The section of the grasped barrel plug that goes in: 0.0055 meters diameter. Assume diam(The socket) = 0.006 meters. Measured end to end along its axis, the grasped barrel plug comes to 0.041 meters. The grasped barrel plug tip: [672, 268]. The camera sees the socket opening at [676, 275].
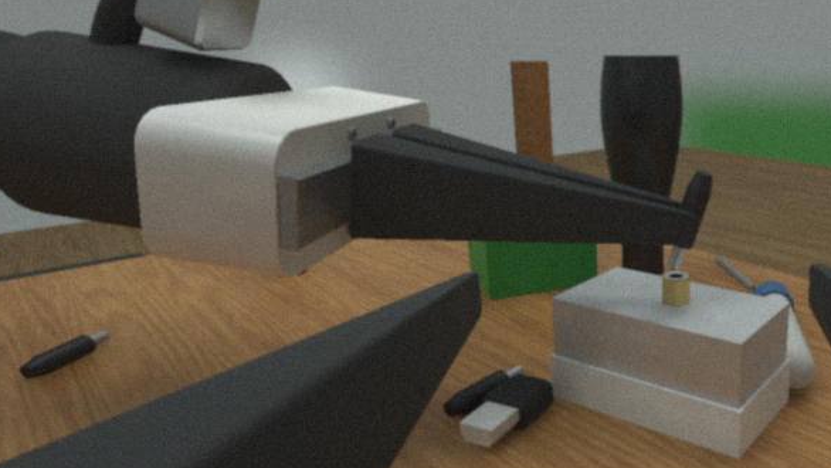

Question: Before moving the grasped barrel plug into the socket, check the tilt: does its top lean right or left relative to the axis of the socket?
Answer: right
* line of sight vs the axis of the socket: 70.7°
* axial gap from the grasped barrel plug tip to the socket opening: 3.1 mm
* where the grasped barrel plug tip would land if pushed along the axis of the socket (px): [672, 275]
